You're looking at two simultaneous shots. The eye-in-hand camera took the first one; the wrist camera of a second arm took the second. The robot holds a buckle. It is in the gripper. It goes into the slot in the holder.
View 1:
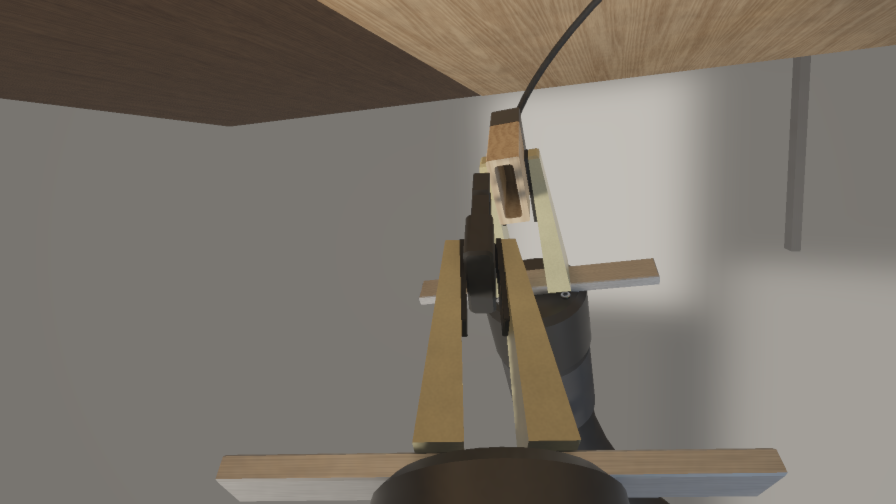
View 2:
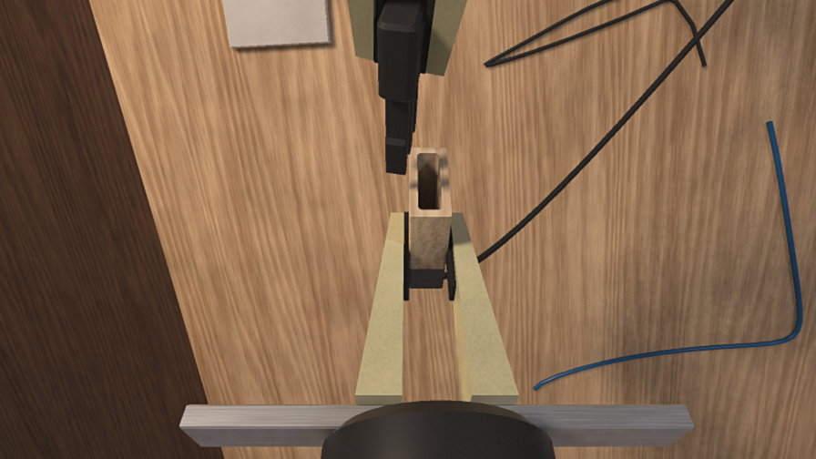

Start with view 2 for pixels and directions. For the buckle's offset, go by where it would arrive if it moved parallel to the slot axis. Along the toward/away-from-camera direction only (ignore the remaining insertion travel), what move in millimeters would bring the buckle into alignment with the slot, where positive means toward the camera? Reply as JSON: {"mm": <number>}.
{"mm": 5.3}

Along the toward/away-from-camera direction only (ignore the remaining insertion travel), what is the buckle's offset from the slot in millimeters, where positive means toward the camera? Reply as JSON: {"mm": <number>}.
{"mm": -5.3}
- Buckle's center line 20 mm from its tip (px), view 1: (482, 229)
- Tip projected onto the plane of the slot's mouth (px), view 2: (401, 168)

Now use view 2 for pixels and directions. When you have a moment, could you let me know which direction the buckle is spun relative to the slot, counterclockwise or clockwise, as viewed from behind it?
Clockwise

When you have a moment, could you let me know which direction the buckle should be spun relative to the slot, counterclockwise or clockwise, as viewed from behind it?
Counterclockwise

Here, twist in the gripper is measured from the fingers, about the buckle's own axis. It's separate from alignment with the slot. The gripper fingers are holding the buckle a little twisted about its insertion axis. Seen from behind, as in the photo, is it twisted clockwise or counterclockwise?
Counterclockwise

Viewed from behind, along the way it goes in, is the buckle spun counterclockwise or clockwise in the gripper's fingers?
counterclockwise
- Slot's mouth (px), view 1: (508, 192)
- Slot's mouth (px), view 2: (429, 179)
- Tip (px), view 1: (483, 197)
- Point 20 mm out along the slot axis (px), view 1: (507, 222)

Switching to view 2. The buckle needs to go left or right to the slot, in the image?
Right

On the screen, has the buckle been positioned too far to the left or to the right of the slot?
It has been positioned too far to the left.
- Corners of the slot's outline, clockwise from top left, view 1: (493, 166), (512, 163), (523, 216), (505, 219)
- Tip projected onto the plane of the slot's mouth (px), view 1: (484, 185)
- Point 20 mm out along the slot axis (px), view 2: (431, 131)
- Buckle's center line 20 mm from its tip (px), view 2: (403, 97)
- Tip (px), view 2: (401, 149)

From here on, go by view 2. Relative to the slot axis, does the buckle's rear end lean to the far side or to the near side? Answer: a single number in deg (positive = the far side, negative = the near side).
-1

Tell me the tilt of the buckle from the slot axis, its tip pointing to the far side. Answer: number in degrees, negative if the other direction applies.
+1

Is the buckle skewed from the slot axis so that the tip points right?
No

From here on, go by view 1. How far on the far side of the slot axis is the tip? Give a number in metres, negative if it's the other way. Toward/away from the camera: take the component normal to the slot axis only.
-0.0031

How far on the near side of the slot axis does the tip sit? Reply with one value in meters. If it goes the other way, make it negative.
+0.0031
